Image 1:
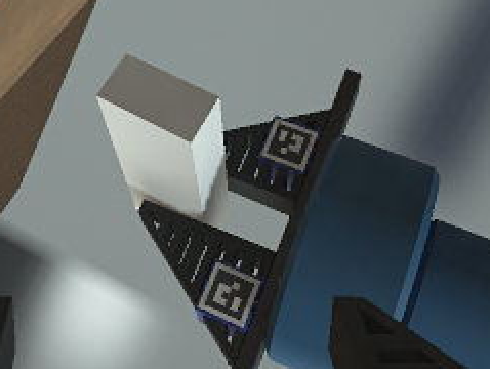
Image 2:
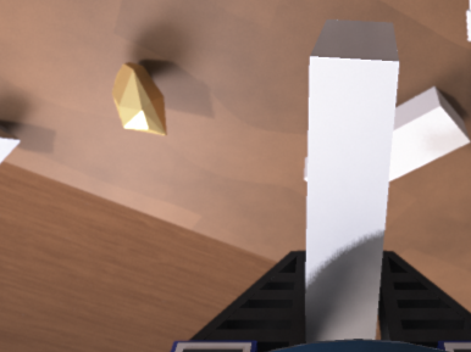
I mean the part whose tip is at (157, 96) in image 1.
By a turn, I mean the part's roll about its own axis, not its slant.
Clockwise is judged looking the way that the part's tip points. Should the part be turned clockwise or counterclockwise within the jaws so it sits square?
clockwise
